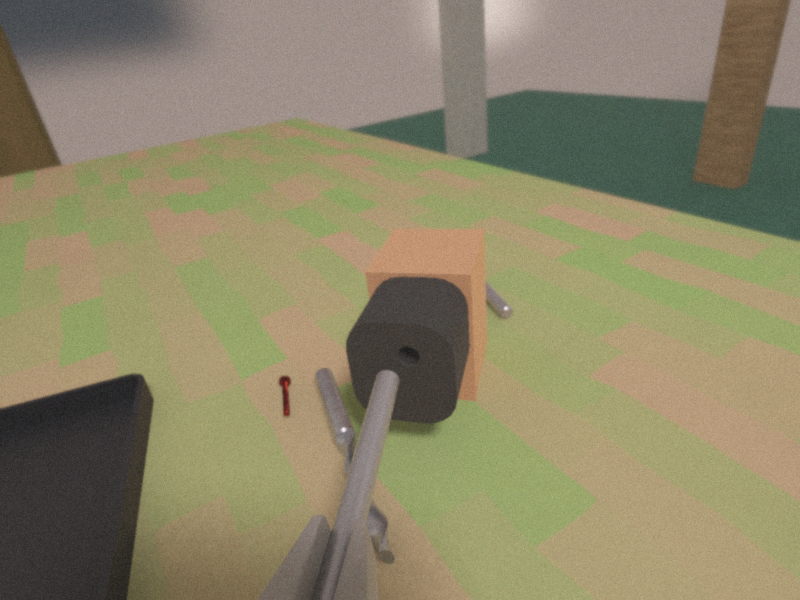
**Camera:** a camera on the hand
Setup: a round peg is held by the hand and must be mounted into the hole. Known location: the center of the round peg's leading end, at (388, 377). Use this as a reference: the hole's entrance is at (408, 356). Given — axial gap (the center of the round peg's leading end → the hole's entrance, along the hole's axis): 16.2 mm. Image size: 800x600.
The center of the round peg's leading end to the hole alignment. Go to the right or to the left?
Right

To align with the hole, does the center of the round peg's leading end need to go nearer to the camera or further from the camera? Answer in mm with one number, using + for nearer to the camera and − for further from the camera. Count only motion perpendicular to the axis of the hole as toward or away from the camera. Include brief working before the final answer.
Tip at (388, 377), hole at (408, 356)
Gap along the axis ≈ 16.2 mm
Pushed straight in, it lands at (401, 346)
Its miss has a component of 5.8 px nearer to the camera
Scale that way ≈ 2.32 px/mm
Offset = 5.8 / 2.32 = 2.5 mm
So: -2.5

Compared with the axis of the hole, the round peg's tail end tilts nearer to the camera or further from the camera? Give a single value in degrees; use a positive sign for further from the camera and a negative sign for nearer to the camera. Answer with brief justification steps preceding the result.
Tip at (388, 377)
50 mm back along its center line: (348, 527)
If it were straight, that would be at (328, 516)
The difference has a component of 3.2 px further from the camera
At about 2.55 px/mm, that's 3.2 / 2.55 = 1.3 mm
Its tail end leans asin(1.3 / 50) = 1° that way, so its tip points nearer to the camera
So: 1

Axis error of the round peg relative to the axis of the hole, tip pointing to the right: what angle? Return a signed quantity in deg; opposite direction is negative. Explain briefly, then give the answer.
Tip at (388, 377)
50 mm back along its center line: (348, 527)
If it were straight, that would be at (328, 516)
The difference has a component of 23.1 px to the right
At about 4.43 px/mm, that's 23.1 / 4.43 = 5.2 mm
Its tail end leans asin(5.2 / 50) = 6° that way, so its tip points to the left
So: -6
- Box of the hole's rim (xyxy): [397, 347, 419, 365]
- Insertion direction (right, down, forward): [0.25, -0.50, 0.83]
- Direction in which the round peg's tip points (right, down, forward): [0.16, -0.56, 0.81]
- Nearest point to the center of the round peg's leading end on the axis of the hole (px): (396, 387)
